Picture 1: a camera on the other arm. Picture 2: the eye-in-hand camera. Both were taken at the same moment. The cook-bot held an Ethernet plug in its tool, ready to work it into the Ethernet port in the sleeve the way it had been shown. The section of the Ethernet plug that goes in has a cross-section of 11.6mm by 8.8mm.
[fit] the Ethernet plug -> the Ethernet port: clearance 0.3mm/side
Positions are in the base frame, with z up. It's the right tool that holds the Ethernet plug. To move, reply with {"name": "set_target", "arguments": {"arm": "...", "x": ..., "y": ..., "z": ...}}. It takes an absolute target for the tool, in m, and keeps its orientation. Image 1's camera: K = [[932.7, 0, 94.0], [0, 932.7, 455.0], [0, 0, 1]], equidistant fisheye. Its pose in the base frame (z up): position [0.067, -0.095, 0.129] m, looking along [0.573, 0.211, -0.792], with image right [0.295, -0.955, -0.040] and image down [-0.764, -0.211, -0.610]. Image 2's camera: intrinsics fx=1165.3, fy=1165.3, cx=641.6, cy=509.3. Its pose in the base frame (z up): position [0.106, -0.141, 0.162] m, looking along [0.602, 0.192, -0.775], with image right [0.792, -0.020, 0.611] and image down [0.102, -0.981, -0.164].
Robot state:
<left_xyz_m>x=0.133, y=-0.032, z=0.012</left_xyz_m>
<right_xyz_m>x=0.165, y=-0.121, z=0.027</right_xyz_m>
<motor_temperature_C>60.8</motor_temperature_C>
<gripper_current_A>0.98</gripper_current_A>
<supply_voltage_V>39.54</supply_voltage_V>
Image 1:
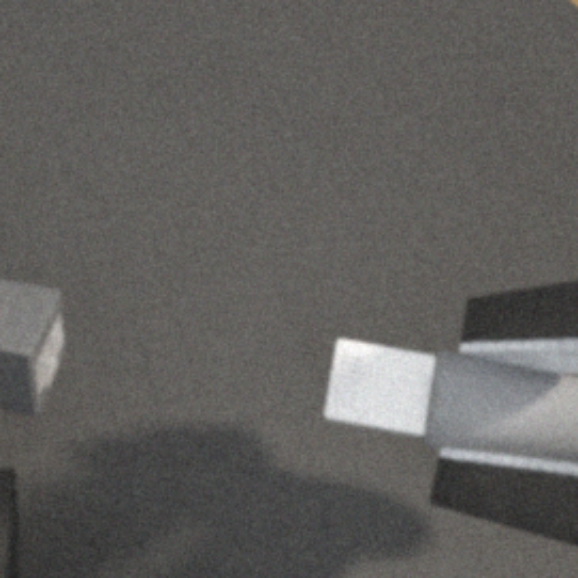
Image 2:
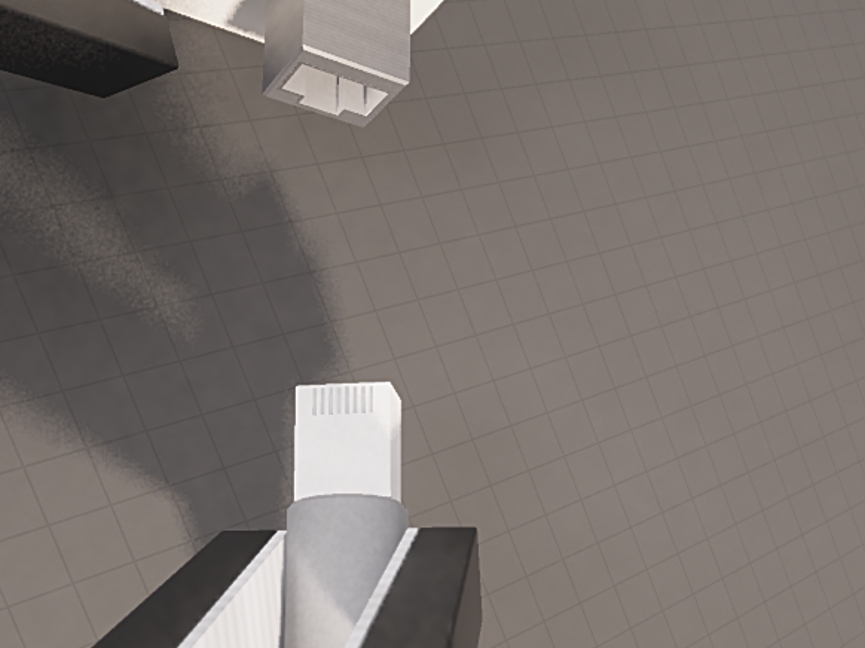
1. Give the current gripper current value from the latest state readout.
0.98 A

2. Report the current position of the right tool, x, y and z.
x=0.165, y=-0.121, z=0.027

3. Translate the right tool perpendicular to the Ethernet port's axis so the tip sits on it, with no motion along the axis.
{"name": "set_target", "arguments": {"arm": "right", "x": 0.164, "y": -0.121, "z": 0.021}}

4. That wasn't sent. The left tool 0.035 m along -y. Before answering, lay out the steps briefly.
Now at x=0.133, y=-0.032, z=0.012
Move by x=0.000, y=-0.035, z=0.000
x: 0.133 + 0.000 = 0.133
y: -0.032 - 0.035 = -0.067
z: 0.012 + 0.000 = 0.012
Answer: {"name": "set_target", "arguments": {"arm": "left", "x": 0.133, "y": -0.067, "z": 0.012}}
